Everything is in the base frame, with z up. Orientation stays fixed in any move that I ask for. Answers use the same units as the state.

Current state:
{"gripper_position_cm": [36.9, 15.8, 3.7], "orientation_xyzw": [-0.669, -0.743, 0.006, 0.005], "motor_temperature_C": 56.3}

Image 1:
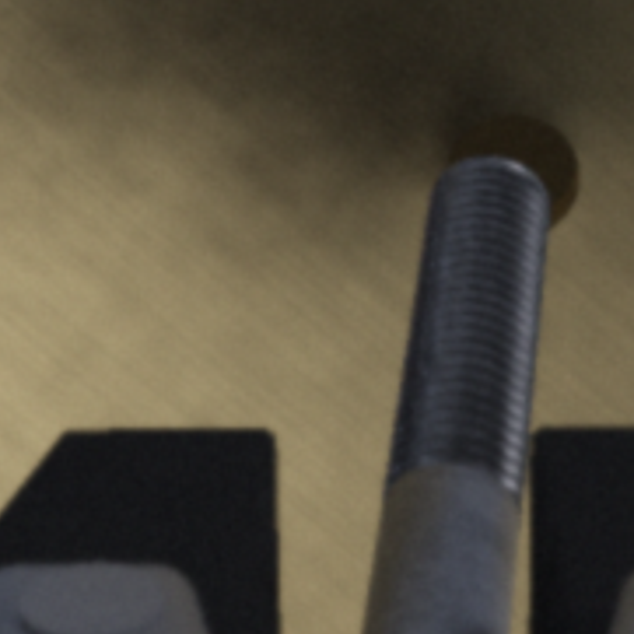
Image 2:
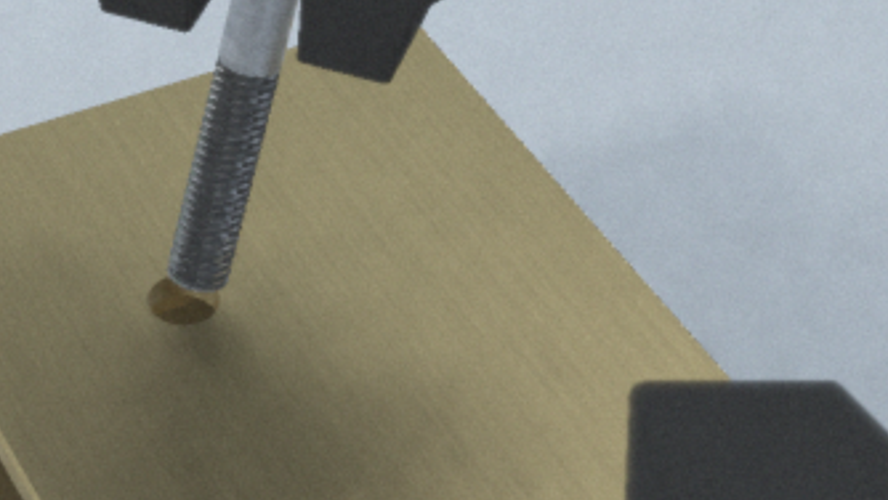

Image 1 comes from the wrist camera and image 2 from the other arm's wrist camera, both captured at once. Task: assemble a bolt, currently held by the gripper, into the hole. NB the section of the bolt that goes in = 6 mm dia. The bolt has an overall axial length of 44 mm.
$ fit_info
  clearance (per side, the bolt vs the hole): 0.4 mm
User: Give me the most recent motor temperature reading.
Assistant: 56.3 C
